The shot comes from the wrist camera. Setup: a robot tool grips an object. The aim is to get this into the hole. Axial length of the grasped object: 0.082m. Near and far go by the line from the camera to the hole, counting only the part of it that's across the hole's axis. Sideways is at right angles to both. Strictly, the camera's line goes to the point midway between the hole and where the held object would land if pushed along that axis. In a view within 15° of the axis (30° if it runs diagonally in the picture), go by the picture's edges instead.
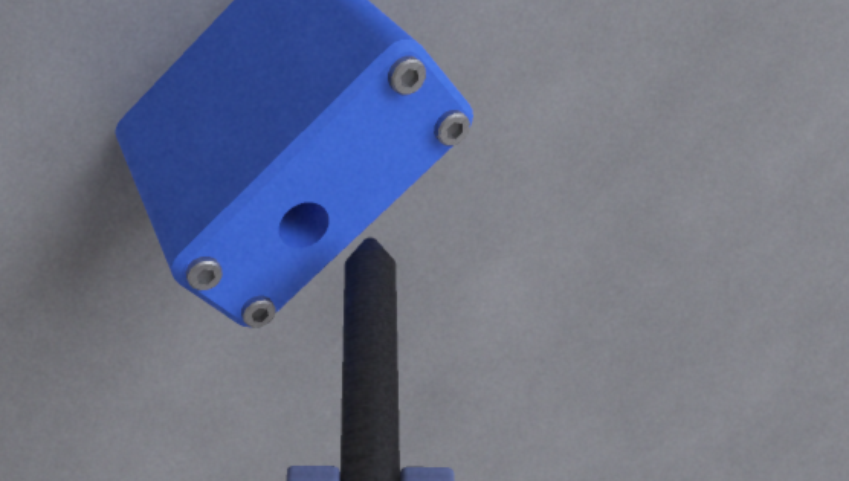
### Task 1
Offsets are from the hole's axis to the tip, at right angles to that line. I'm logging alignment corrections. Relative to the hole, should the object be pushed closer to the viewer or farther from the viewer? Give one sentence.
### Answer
It should be pushed closer to the viewer.
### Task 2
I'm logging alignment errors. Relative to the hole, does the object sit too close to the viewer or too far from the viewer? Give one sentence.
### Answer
It sits too far from the viewer.
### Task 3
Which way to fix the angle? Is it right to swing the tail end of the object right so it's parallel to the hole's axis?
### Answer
Yes
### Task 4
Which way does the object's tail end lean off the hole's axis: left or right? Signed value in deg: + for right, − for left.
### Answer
-28
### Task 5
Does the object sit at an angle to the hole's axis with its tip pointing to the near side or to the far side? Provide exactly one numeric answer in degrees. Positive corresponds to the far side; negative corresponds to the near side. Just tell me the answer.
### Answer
-6
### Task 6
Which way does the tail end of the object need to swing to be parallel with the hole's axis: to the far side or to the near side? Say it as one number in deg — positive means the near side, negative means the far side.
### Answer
+6
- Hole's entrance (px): (304,225)
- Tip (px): (370,241)
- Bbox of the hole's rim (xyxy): [278, 202, 329, 248]
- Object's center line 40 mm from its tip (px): (370,430)
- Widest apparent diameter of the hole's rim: 53 px
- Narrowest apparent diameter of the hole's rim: 42 px
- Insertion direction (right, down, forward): [-0.34, -0.58, 0.74]
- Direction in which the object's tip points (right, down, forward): [0.03, -0.83, 0.56]
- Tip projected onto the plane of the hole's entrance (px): (356,222)
